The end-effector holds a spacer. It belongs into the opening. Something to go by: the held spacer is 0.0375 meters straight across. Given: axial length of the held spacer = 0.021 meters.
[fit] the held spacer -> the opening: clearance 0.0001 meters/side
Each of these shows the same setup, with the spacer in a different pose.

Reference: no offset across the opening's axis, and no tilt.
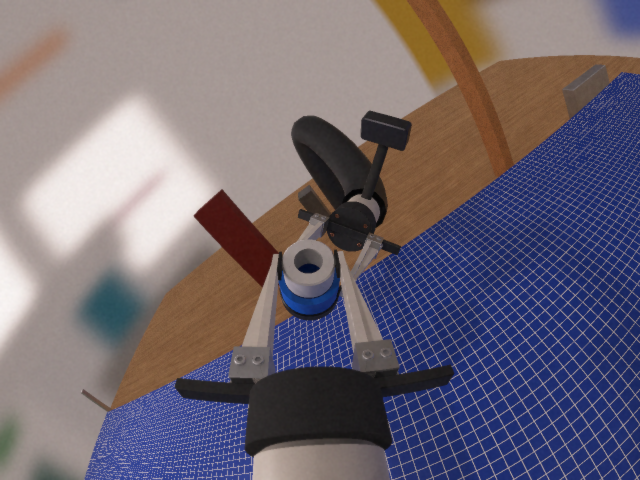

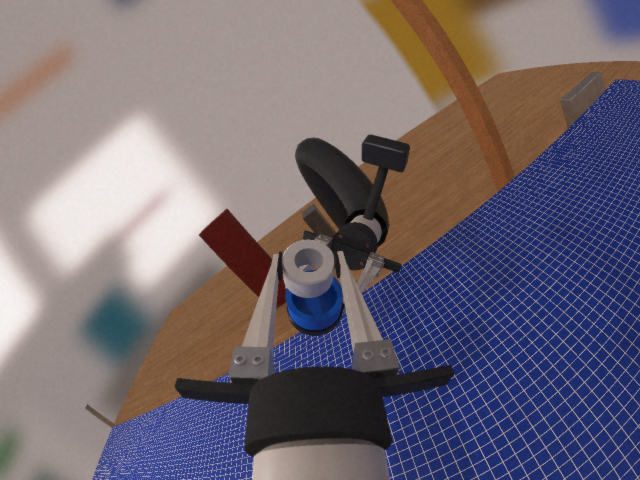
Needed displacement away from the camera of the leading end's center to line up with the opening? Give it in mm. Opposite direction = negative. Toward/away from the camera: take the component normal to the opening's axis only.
-4
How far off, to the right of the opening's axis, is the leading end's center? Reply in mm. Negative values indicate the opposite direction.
-4
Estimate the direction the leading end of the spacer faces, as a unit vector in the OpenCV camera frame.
[-0.05, 0.62, 0.78]

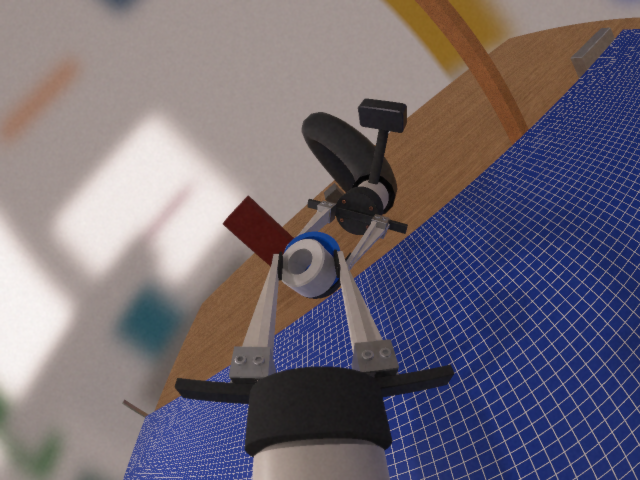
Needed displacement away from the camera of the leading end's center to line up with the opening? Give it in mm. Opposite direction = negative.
21
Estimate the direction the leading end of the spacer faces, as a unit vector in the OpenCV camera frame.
[0.47, 0.50, 0.73]

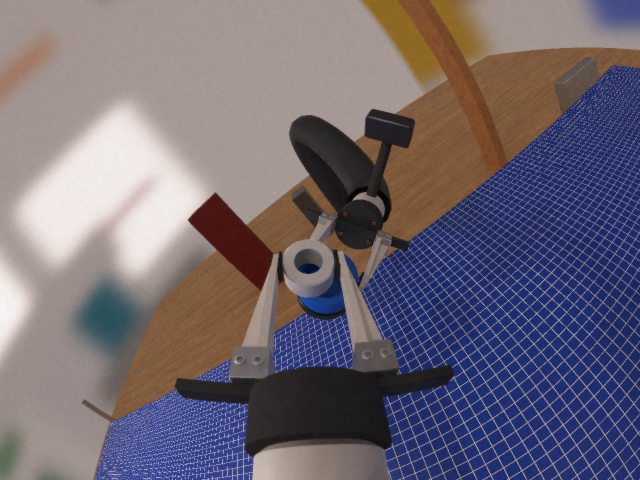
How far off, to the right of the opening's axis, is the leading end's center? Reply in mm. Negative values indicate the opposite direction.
-14
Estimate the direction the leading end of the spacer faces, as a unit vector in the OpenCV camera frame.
[-0.02, 0.56, 0.83]

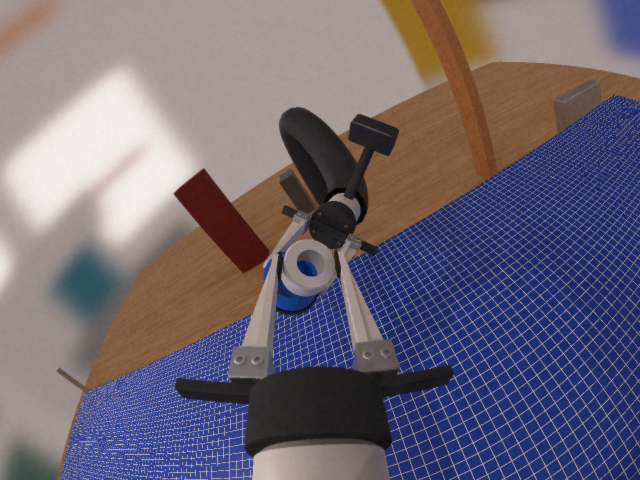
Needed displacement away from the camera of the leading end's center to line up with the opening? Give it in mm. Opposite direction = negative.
3
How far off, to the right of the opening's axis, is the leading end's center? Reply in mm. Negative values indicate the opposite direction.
10
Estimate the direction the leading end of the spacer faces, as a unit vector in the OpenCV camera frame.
[-0.26, 0.42, 0.87]

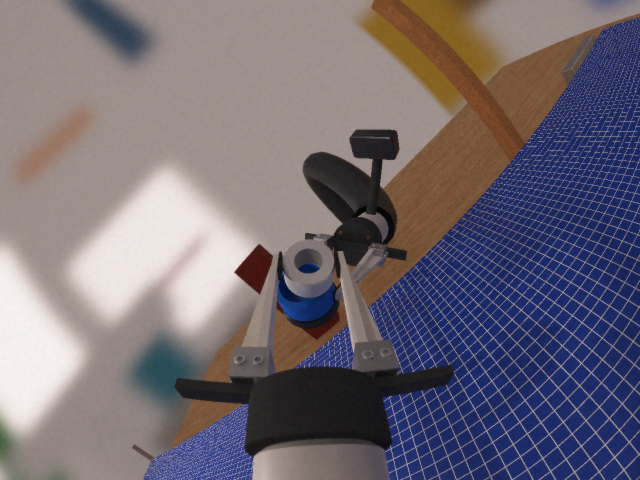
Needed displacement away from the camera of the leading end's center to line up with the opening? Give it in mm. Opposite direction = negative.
3
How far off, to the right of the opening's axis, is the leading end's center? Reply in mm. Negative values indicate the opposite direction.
7
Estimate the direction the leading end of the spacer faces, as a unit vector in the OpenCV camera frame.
[-0.01, 0.57, 0.82]

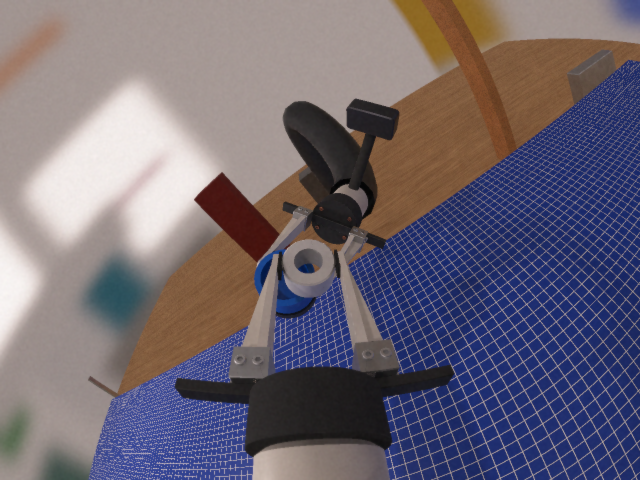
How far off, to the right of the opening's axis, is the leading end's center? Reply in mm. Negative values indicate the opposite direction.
19
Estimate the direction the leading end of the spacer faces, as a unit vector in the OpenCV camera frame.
[-0.01, 0.57, 0.82]

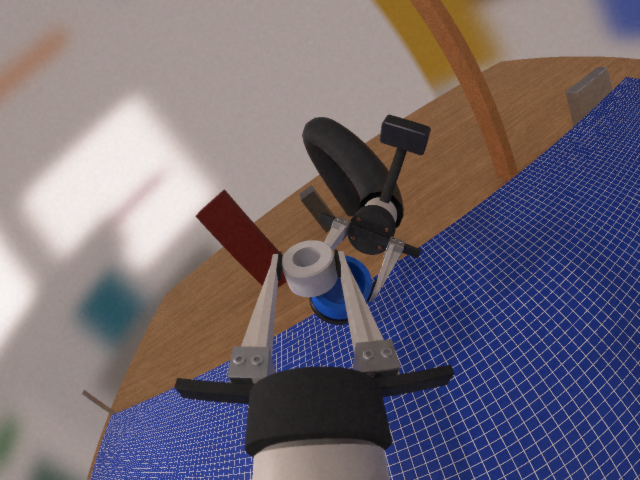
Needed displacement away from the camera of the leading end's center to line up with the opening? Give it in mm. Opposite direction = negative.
2
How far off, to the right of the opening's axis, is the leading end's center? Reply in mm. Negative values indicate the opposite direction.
-22
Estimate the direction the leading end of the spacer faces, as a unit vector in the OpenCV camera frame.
[0.19, 0.77, 0.61]
